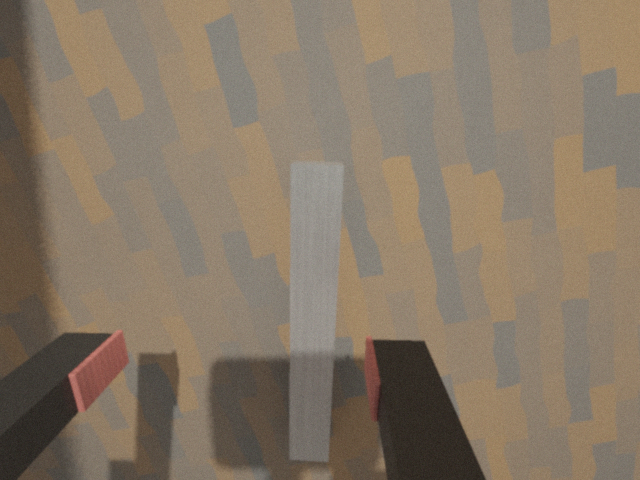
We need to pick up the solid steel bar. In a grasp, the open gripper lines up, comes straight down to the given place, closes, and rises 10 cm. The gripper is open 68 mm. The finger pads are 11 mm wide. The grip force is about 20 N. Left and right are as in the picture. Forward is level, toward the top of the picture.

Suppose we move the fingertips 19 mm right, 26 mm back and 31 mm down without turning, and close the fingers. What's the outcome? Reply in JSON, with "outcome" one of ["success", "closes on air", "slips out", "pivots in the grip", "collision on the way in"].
{"outcome": "success"}

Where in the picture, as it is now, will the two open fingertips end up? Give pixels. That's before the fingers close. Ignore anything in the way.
(231, 355) and (402, 359)

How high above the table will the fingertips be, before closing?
5 mm

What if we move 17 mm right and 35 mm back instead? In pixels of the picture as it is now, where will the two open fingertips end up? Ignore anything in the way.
(198, 440) and (414, 447)

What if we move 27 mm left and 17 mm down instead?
(81, 312) and (280, 316)
